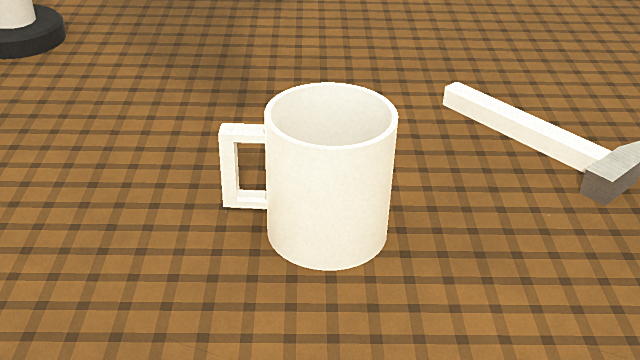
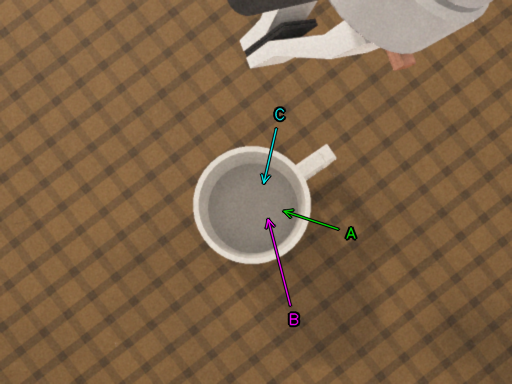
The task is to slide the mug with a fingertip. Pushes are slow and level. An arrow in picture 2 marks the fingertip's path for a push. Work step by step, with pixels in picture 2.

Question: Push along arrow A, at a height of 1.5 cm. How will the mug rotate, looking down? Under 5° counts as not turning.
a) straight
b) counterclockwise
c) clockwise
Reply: Center of mass: (259, 202)
Path: (338, 229) to (284, 211)
The line of the push goes through the center of mass.
That leaves almost no lever to turn it.
Answer: a
